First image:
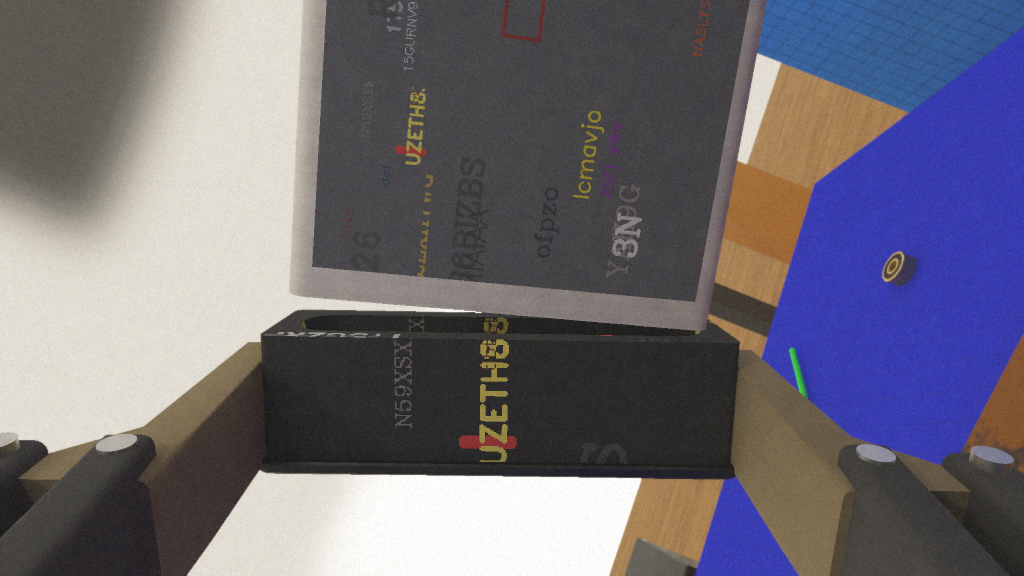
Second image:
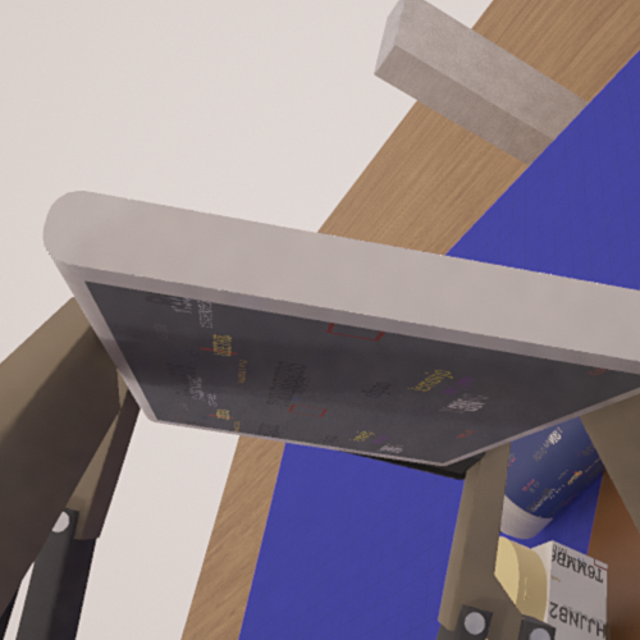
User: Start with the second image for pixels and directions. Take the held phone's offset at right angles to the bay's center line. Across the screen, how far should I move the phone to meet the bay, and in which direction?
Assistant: 2.8 mm to the right
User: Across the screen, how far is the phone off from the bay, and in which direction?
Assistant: 2.8 mm to the left
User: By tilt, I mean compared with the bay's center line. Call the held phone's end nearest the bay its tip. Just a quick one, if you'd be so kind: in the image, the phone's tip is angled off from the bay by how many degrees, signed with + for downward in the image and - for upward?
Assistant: -4°
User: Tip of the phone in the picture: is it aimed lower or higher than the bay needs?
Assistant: higher
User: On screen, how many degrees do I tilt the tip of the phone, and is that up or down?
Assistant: 4°, down
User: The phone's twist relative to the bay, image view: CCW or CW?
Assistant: CCW
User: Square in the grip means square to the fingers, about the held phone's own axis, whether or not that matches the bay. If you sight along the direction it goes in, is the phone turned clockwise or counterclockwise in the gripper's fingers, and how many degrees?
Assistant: Clockwise, 7 degrees
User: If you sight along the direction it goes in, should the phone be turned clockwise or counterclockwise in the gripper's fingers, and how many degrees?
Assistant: Counterclockwise, 7 degrees
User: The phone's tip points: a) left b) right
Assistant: a
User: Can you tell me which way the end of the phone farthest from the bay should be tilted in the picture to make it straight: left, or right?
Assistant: Left
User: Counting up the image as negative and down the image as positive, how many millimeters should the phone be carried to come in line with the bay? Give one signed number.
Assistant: -14.9 mm
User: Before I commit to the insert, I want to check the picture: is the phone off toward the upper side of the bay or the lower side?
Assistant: It's off toward the lower side in the picture.
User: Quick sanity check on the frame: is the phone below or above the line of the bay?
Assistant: Below
